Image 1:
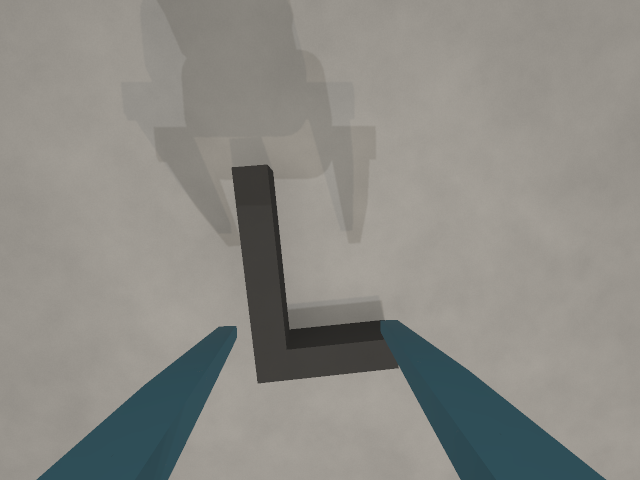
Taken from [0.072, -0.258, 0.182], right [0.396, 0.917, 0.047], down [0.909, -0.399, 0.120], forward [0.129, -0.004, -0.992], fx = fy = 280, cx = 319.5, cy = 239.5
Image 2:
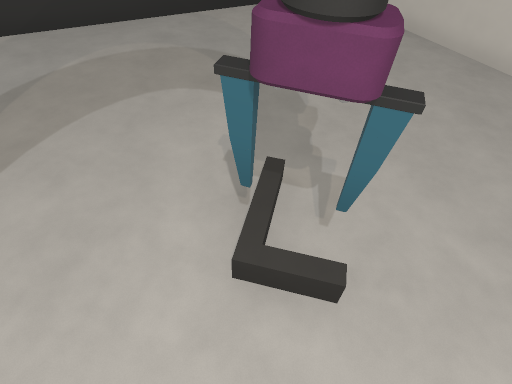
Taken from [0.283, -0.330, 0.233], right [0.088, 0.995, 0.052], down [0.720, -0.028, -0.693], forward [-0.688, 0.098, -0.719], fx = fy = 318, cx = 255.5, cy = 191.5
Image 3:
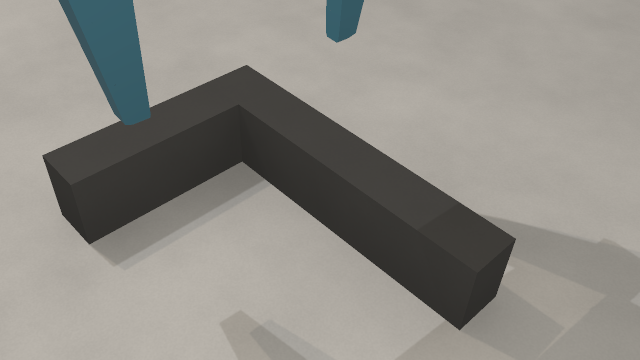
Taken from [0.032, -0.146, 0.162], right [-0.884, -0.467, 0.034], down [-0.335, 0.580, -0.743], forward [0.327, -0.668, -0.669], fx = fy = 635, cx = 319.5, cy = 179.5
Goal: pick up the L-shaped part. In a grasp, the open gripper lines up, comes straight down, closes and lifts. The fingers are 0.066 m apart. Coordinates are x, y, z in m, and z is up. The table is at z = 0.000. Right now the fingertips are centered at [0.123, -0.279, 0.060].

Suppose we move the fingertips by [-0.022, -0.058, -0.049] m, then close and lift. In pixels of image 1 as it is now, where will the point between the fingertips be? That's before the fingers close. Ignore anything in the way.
[208, 300]

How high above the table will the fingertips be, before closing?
0.011 m

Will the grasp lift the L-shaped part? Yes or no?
No
